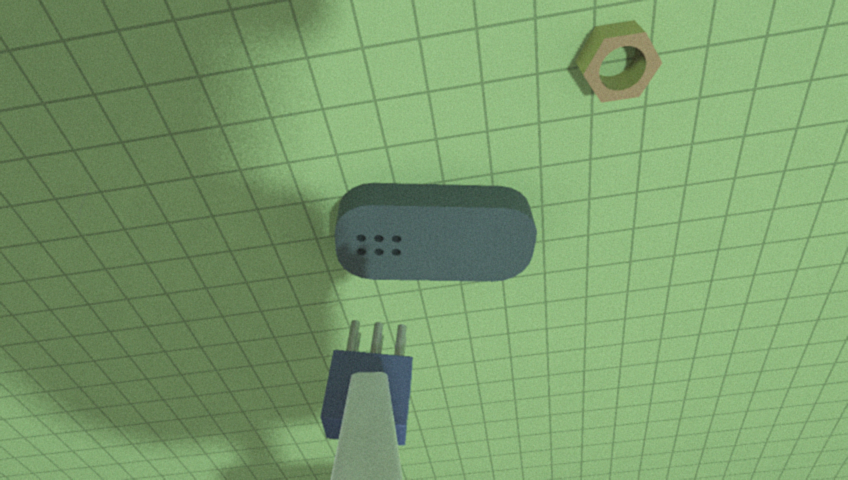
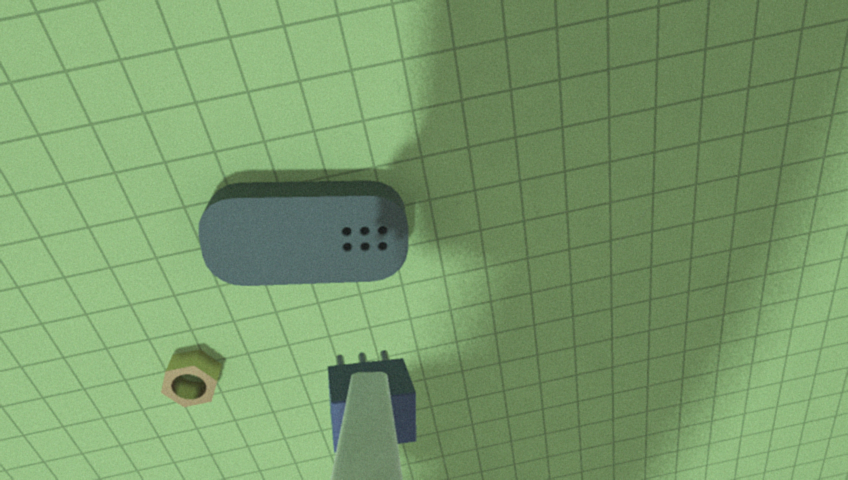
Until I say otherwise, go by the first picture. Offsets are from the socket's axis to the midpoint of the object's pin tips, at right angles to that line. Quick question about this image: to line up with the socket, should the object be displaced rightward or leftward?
It should be displaced leftward.

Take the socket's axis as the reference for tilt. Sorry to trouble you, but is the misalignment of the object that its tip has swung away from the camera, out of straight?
No

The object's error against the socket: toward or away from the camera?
Toward

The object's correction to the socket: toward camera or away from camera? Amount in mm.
Away from camera, 10.9 mm.

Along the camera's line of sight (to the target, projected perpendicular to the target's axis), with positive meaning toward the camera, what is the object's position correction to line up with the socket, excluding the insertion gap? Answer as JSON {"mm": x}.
{"mm": -10.9}

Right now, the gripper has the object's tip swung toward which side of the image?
Right

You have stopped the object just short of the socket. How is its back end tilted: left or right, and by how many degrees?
Left, 5°

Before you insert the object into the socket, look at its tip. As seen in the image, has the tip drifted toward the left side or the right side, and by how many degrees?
The right side, 5 degrees
